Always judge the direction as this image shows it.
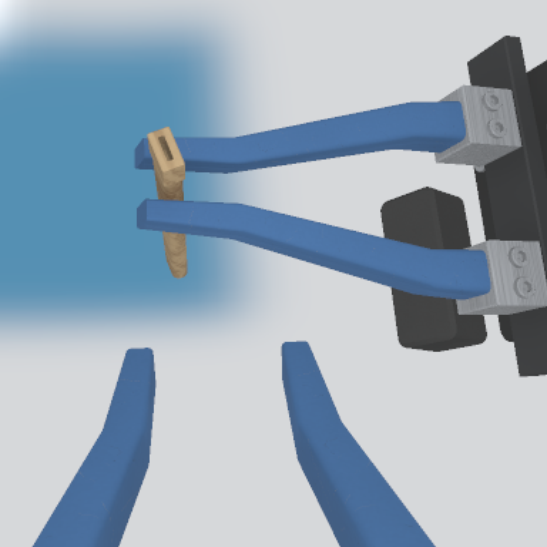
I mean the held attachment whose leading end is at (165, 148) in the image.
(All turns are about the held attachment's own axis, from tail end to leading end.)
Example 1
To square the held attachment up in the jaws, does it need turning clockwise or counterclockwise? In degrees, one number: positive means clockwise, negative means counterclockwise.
18
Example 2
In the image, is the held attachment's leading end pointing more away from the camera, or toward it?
Toward
